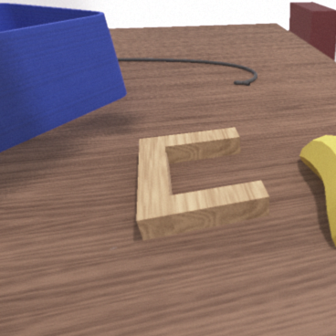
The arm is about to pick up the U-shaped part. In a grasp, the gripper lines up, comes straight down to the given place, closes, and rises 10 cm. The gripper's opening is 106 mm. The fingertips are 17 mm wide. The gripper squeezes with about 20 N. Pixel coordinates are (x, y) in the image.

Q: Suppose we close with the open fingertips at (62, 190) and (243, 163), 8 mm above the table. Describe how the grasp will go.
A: It's held firmly, and lifts cleanly.
